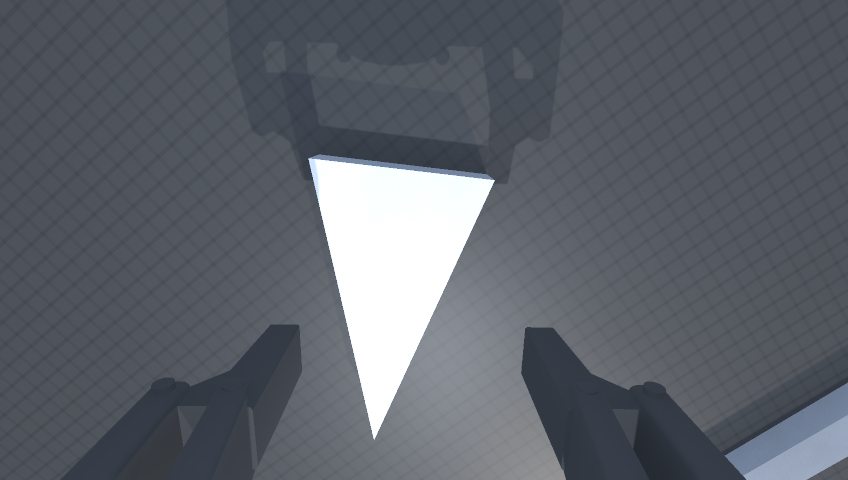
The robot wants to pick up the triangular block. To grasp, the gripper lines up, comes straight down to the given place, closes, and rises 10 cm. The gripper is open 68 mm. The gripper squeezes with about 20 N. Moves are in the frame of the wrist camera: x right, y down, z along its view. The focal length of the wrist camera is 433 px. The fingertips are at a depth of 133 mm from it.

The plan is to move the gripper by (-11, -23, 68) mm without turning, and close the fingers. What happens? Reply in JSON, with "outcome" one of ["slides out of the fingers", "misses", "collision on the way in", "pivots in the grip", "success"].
{"outcome": "success"}

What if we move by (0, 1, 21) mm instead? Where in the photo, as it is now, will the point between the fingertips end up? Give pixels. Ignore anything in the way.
(414, 337)

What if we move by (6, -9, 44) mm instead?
(429, 301)

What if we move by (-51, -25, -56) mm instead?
(114, 287)
